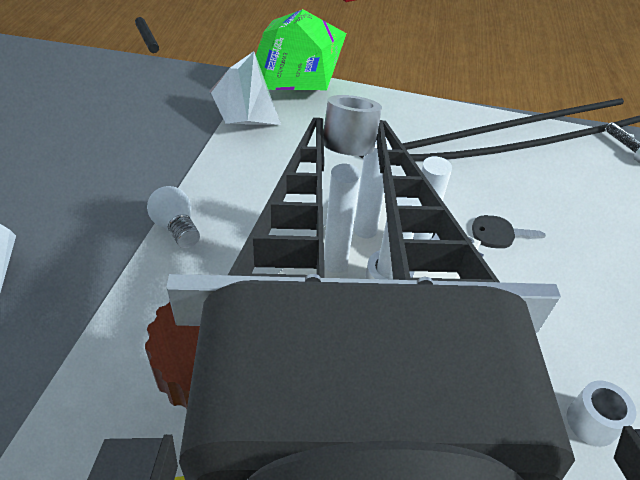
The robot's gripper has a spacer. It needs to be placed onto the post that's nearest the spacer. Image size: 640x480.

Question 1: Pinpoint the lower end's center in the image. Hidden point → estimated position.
(348, 146)
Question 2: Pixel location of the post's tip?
(345, 173)
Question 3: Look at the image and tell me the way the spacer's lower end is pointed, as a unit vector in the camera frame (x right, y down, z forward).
[-0.13, 0.86, 0.49]
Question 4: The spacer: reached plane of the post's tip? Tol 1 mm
No
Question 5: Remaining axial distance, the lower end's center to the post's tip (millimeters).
12.8 mm
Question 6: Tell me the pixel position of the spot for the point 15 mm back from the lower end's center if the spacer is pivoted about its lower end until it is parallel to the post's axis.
(351, 117)
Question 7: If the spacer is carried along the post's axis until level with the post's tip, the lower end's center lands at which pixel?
(345, 168)
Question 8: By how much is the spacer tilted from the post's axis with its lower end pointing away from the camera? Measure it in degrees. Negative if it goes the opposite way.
-18
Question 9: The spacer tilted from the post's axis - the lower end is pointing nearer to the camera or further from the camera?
Nearer
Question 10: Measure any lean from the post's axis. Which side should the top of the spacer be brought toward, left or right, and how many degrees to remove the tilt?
Left, 3°
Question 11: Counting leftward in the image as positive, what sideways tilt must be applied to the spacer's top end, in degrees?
3°
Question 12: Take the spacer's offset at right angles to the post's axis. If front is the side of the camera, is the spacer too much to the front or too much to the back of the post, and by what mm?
Too much to the back, 3.0 mm.
